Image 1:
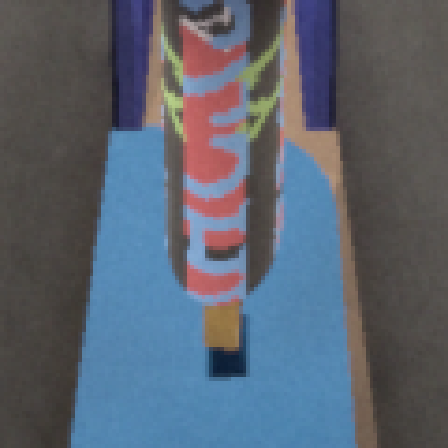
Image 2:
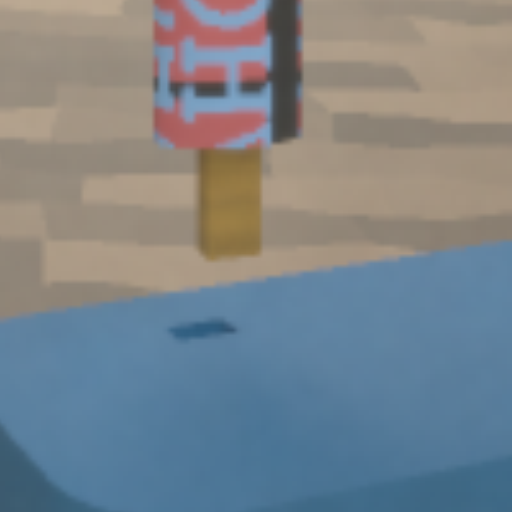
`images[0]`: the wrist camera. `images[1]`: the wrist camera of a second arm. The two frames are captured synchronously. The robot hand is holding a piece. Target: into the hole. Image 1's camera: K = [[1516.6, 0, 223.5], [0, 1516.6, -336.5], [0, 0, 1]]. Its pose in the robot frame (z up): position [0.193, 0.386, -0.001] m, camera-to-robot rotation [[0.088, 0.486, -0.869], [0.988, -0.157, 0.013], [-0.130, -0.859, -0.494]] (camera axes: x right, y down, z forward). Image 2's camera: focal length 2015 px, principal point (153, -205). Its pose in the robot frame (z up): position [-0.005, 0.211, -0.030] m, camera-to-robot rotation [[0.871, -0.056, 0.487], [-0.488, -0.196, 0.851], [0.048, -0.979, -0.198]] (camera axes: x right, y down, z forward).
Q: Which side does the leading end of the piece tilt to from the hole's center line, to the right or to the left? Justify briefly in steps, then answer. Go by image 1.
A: Leading end at (223, 319)
30 mm back along its center line: (223, 76)
If it were straight, that would be at (211, 76)
The difference has a component of 12.9 px to the right
At about 12.46 px/mm, that's 12.9 / 12.46 = 1.0 mm
Its back end leans asin(1.0 / 30) = 2° that way, so its leading end points to the left
So: Left

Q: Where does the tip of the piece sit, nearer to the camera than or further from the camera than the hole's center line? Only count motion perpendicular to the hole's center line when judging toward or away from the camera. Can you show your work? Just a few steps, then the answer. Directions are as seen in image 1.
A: Image 1: leading end at (223, 319), hole at (227, 345)
Image 2: leading end at (229, 253), hole at (201, 329)
Let g be the gap along the axis, d the offset away from image 1's camera, and s the offset to the right in image 1
s ≈ -0.2 mm
In image 1 it looks 2.1 mm out along the axis: 0.59 g + 0.81 d = 2.1
In image 2 it looks 7.8 mm out along the axis: 0.93 g - 0.17 d + 0.32 s = 7.8
Solving: g = 7.9 mm, d = -3.1 mm
So: Nearer

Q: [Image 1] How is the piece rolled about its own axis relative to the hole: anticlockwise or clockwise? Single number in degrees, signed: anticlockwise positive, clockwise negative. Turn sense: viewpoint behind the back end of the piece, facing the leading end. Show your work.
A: Across its leading end, its midline runs from (207, 318) to (240, 321)
Matched to the hole, that would run from (207, 319) to (240, 319)
So it's rolled about 5° clockwise
So: -5
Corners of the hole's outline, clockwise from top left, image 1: (207, 314), (247, 313), (248, 377), (207, 378)
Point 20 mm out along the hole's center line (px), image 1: (220, 199)
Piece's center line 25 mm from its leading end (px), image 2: (228, 19)
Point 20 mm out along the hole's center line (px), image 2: (203, 144)
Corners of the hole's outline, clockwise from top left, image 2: (164, 328), (222, 318), (238, 331), (179, 340)
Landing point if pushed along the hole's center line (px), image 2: (228, 325)
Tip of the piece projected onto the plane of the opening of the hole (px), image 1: (226, 374)

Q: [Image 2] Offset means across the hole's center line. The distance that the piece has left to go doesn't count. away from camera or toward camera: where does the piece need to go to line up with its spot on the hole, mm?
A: toward camera, 1.3 mm
